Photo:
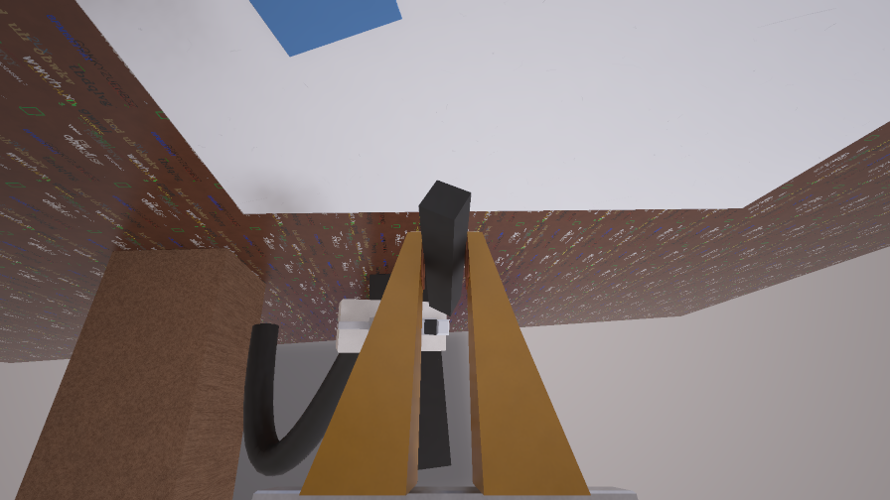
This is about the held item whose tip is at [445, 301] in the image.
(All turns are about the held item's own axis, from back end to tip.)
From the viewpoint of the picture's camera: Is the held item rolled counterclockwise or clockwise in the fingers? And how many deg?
clockwise, 27°
